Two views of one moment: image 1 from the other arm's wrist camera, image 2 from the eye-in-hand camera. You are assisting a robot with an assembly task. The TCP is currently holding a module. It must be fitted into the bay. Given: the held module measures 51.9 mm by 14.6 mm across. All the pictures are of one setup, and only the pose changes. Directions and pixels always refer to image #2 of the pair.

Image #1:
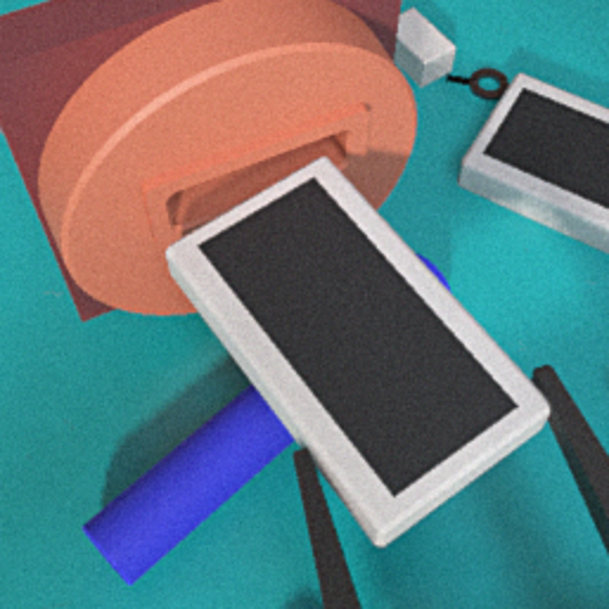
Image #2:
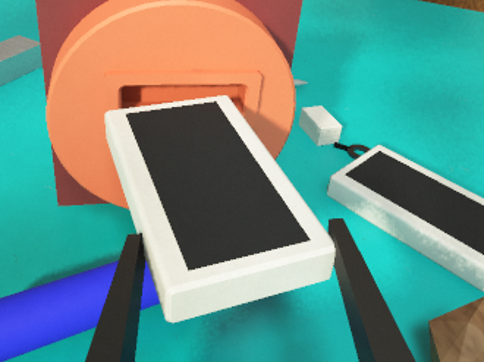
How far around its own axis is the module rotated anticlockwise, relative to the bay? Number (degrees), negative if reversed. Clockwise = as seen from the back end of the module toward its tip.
1.6
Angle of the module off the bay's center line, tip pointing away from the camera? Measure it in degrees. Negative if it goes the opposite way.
-2.6

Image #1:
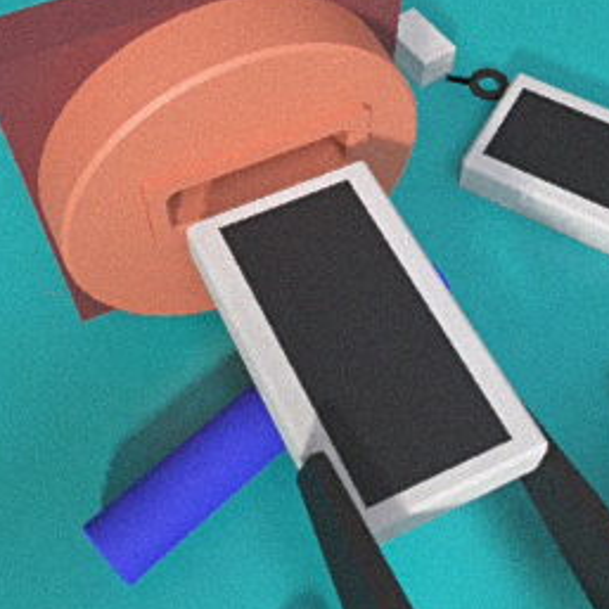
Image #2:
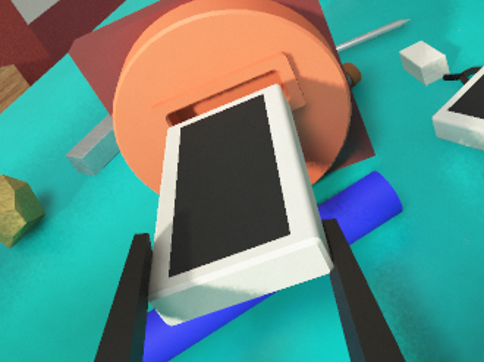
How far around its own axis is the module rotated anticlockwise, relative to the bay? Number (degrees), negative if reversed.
0.0
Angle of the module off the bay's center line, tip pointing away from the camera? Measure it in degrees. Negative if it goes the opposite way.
0.6

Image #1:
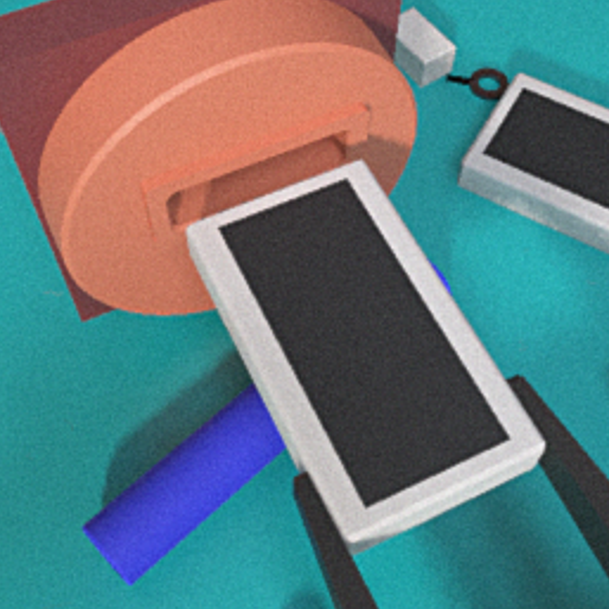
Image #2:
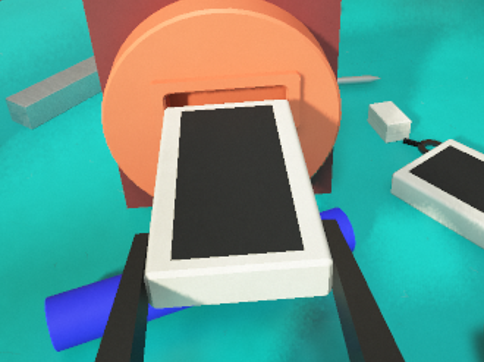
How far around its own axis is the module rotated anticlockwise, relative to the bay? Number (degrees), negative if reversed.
0.0
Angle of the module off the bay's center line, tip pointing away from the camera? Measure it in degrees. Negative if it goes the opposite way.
0.0

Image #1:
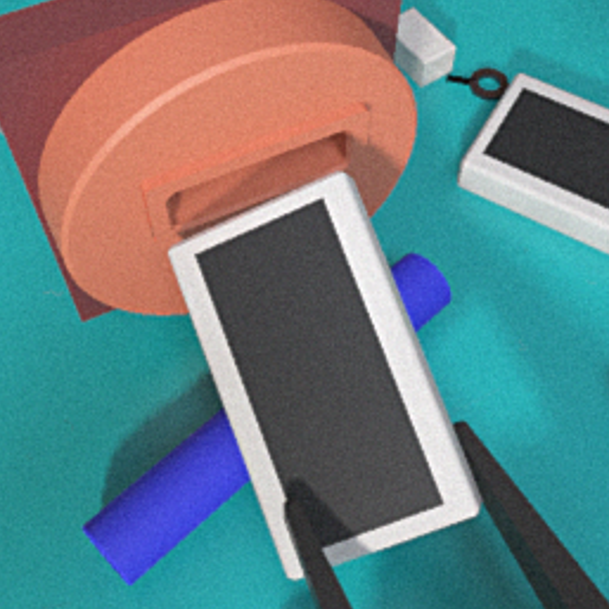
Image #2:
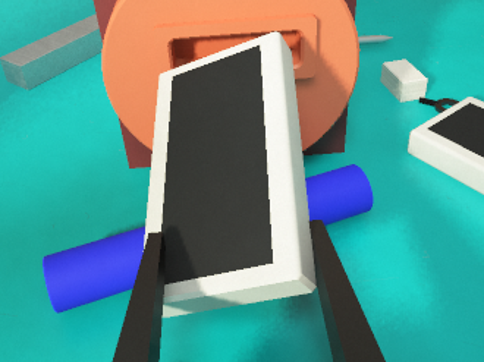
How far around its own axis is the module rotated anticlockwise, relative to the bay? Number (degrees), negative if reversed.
24.5
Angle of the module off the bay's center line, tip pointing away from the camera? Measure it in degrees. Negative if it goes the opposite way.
-19.8
